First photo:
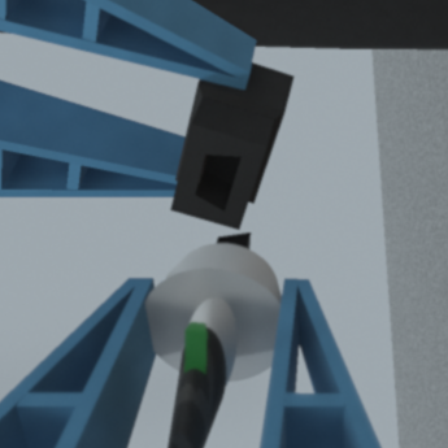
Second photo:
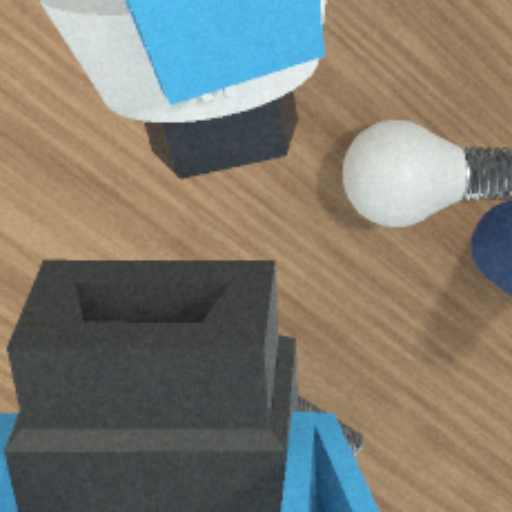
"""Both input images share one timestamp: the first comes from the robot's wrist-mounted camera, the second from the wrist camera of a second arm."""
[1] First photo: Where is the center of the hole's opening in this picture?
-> (216, 180)
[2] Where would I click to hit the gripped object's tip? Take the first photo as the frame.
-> (233, 259)
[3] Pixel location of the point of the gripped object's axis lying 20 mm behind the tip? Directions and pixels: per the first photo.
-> (212, 339)
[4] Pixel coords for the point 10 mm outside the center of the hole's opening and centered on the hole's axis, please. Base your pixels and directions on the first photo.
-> (203, 216)
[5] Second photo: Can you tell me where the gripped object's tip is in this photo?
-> (230, 154)
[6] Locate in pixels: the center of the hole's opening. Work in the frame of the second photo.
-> (148, 301)
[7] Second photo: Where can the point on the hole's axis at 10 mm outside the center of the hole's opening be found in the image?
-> (135, 202)
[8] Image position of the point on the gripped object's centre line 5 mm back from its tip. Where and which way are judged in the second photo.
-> (218, 102)
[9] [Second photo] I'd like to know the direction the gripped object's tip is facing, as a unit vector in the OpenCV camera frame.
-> [0.13, 0.82, 0.56]
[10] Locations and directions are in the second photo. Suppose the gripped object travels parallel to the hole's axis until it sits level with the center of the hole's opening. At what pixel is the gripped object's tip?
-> (237, 258)
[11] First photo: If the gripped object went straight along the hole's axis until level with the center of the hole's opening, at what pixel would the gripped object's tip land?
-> (244, 218)
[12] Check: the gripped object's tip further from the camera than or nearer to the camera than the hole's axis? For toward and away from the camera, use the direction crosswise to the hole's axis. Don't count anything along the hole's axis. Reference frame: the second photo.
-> further
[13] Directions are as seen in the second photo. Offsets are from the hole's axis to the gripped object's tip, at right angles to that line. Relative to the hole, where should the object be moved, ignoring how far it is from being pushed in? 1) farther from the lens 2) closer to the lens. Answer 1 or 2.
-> 2
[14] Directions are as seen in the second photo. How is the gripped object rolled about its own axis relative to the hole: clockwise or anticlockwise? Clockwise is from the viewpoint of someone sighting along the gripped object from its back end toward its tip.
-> anticlockwise
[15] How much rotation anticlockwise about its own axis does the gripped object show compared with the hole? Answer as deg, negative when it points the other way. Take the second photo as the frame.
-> 12
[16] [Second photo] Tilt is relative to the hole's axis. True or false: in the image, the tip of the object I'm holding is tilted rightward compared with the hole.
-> True
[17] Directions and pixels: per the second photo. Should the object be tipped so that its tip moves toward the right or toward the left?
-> Its tip should move toward the left.
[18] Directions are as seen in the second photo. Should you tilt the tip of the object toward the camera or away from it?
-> away
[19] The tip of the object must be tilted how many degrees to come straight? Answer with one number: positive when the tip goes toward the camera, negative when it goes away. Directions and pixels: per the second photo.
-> -2°
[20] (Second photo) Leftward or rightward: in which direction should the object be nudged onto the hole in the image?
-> Leftward
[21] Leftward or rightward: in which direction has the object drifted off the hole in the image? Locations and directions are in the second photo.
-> Rightward
